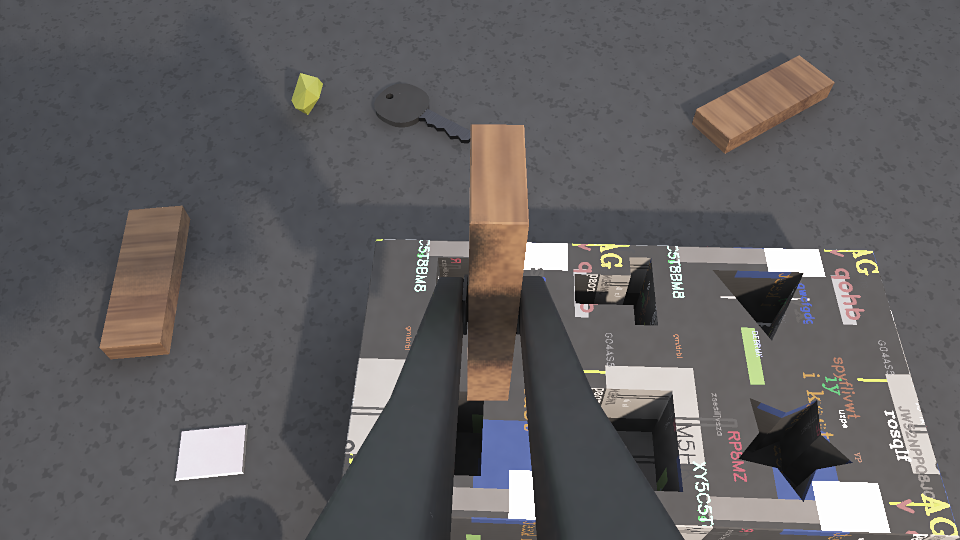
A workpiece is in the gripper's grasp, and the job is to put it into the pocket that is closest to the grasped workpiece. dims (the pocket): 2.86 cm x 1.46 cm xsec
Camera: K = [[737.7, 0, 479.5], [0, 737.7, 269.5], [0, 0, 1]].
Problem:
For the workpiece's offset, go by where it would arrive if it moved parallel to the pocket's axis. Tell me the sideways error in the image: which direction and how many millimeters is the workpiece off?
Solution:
Right, 9.2 mm

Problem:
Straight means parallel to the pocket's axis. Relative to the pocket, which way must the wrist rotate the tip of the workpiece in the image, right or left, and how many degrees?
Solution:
Right, 2 degrees

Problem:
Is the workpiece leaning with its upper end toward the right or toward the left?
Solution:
Its upper end is leaning toward the right.

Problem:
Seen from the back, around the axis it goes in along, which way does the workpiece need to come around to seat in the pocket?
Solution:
Clockwise

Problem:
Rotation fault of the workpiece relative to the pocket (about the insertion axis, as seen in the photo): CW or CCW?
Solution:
CCW

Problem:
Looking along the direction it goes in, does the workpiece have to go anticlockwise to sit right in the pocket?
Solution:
No

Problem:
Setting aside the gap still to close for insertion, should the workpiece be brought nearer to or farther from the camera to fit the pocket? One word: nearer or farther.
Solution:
farther

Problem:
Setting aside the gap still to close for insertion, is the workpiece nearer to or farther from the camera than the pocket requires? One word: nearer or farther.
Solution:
nearer

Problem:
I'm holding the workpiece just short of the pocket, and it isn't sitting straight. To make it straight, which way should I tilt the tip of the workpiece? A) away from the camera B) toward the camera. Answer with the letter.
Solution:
A

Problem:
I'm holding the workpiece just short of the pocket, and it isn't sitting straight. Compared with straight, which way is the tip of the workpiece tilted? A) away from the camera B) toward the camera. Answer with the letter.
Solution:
B
